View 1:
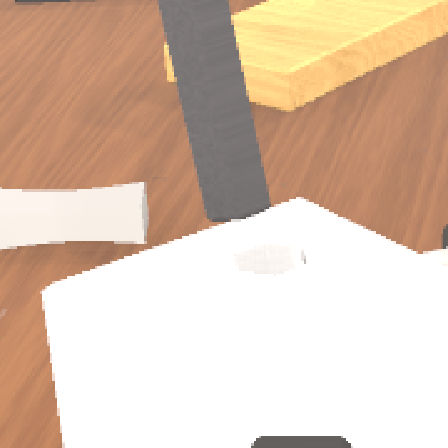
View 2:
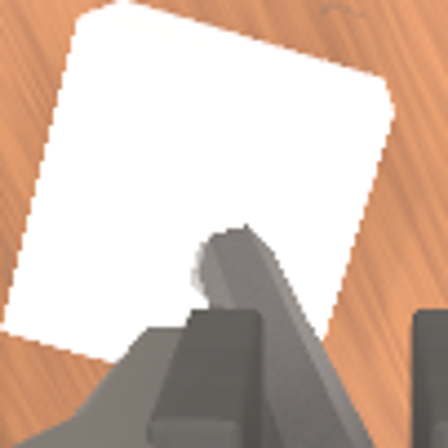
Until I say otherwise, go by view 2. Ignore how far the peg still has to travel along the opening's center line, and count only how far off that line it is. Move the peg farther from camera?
Yes
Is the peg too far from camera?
No
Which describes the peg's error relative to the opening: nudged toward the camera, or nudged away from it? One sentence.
It's nudged toward the camera.
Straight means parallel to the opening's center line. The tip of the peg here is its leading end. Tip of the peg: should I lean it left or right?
Right.
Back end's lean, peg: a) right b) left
a
